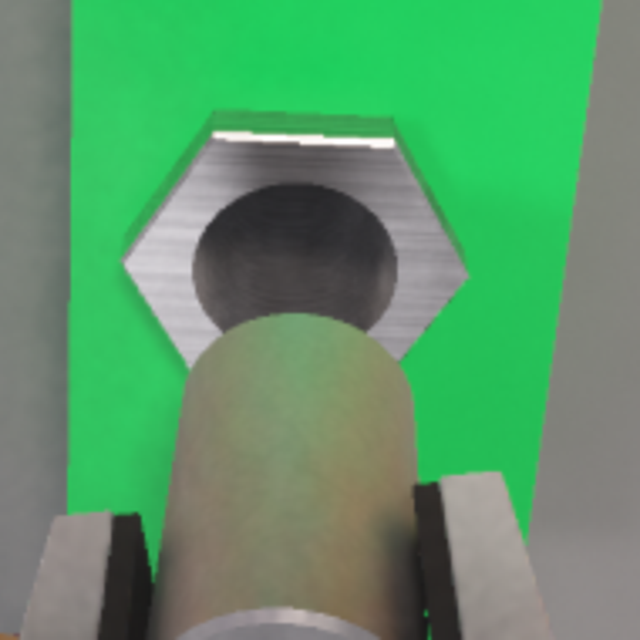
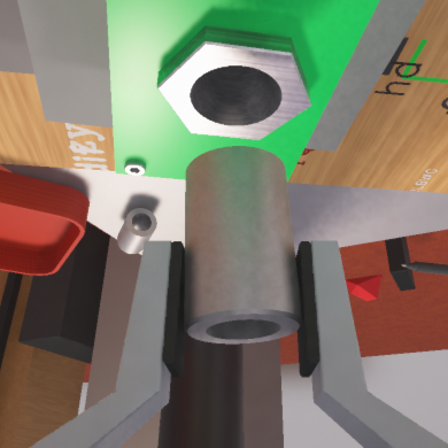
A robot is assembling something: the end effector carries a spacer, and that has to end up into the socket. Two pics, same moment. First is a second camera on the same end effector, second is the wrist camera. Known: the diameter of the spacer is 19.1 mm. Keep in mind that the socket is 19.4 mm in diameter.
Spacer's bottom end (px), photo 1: [297, 410]
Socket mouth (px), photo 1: [295, 272]
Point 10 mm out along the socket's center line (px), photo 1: [296, 341]
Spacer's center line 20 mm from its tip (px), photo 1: [288, 611]
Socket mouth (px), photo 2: [235, 98]
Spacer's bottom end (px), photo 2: [235, 174]
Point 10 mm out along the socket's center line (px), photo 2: [235, 136]
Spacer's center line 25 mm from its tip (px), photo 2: [242, 303]
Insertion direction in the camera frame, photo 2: [0.00, -0.85, 0.53]
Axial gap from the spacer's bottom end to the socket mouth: 19 mm
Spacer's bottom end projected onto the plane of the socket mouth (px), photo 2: [236, 98]
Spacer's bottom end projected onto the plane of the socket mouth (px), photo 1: [294, 271]
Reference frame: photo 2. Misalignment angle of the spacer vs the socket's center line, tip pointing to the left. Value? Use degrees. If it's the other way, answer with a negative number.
2.8
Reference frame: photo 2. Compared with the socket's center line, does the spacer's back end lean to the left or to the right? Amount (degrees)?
Right, 2.8°
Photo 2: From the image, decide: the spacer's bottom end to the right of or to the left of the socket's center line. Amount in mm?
0 mm
